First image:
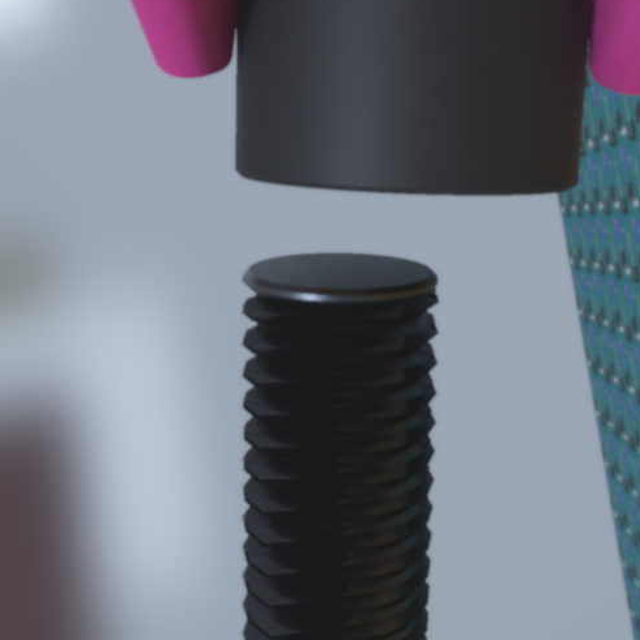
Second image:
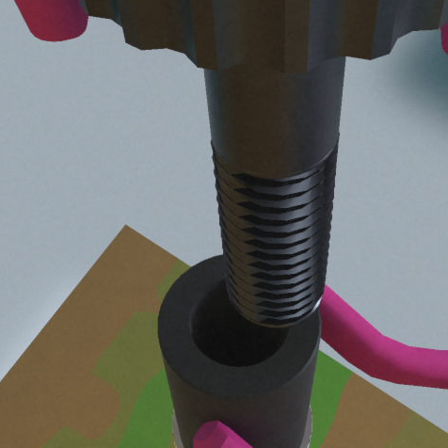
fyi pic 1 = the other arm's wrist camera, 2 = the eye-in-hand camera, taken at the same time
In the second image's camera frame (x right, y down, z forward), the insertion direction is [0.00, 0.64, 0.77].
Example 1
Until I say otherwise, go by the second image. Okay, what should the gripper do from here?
Shift the grasped screw 6 mm left and 2 mm towards the camera. Then push it straight in.
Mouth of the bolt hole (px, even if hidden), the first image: [405, 179]
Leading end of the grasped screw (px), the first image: [341, 269]
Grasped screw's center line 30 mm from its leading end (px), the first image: [336, 613]
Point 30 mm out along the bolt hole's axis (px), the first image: [391, 523]
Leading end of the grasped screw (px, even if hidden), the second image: [275, 287]
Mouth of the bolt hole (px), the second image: [239, 319]
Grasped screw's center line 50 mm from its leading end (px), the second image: [273, 41]
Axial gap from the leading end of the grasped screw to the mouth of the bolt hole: 7 mm
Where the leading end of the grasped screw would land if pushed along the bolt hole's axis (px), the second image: [274, 308]
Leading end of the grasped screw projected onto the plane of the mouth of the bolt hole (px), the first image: [343, 181]
